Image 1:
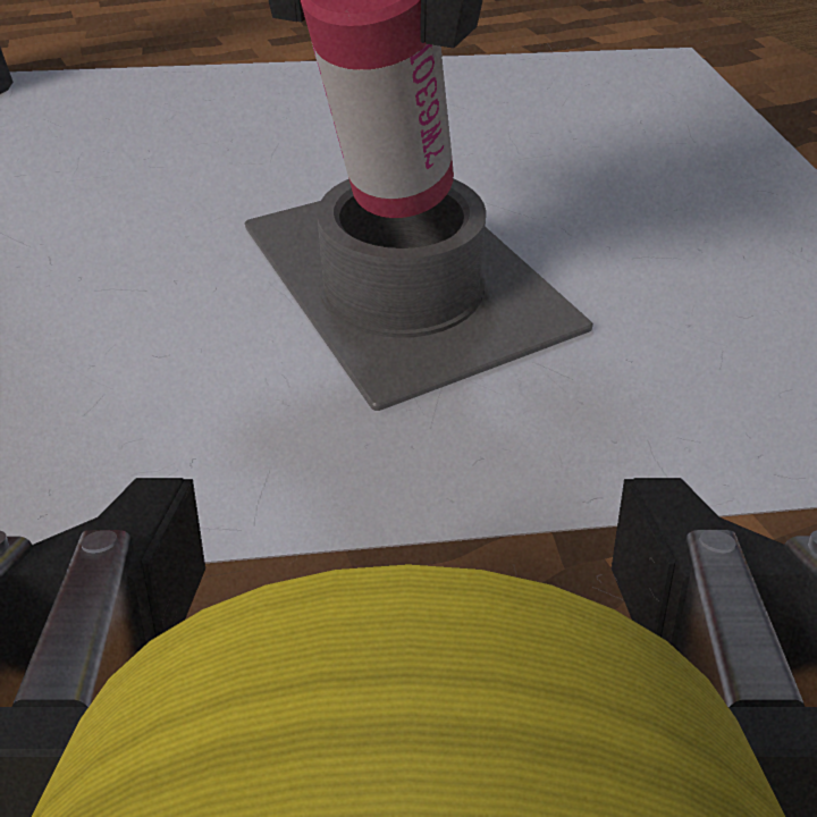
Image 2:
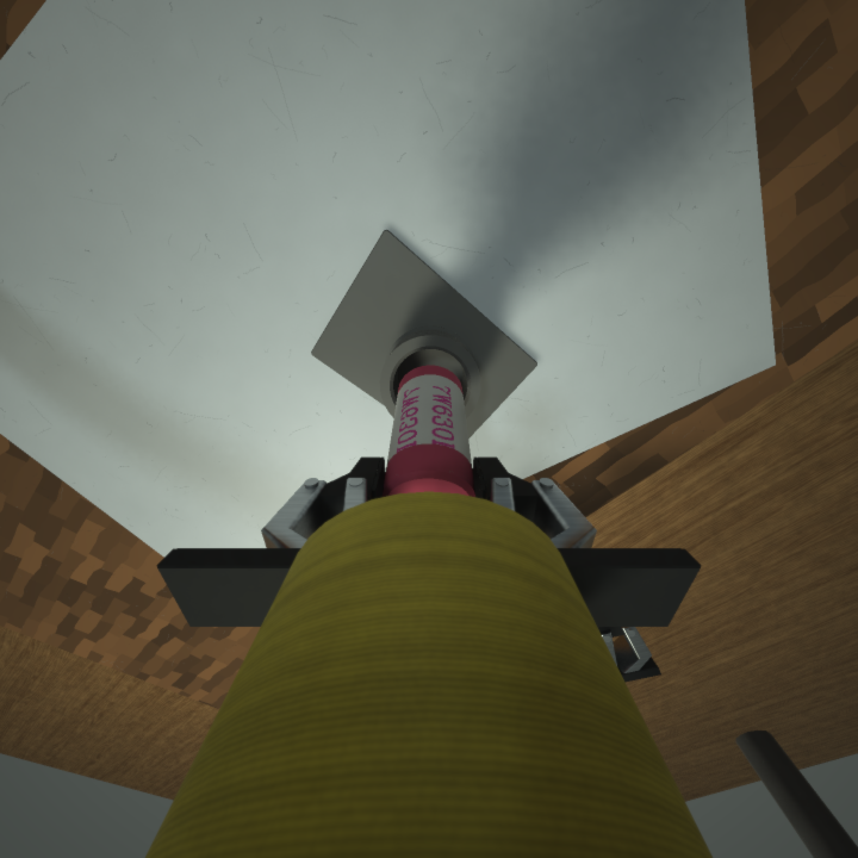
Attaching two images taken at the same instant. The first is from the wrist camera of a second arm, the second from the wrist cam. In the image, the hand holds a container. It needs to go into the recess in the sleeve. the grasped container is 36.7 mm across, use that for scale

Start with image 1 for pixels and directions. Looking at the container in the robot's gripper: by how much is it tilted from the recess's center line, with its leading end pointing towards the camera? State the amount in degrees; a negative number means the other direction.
-16
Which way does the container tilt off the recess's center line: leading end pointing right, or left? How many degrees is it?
Right, 8 deg
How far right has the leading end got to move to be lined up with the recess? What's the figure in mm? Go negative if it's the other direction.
-0.4
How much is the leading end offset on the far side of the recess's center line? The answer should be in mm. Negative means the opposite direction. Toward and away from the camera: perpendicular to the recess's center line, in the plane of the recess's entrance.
1.0
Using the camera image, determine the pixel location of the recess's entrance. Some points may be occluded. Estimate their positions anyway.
[401, 210]
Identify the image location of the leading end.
[403, 182]
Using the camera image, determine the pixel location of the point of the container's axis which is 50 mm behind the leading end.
[380, 58]
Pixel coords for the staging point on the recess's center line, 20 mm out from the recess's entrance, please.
[401, 158]
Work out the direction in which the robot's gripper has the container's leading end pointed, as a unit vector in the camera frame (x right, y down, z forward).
[0.13, 0.47, 0.87]
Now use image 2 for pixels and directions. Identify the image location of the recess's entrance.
[430, 387]
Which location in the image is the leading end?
[430, 391]
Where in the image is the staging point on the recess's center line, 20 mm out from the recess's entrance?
[430, 398]
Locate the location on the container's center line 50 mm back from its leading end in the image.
[429, 455]
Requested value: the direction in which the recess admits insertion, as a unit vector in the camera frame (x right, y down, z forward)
[0.00, -0.42, 0.91]
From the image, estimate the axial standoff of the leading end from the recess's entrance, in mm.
10.4 mm
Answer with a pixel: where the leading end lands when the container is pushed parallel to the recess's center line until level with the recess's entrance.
[430, 386]
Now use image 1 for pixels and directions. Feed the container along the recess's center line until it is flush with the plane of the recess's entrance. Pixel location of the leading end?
[403, 208]
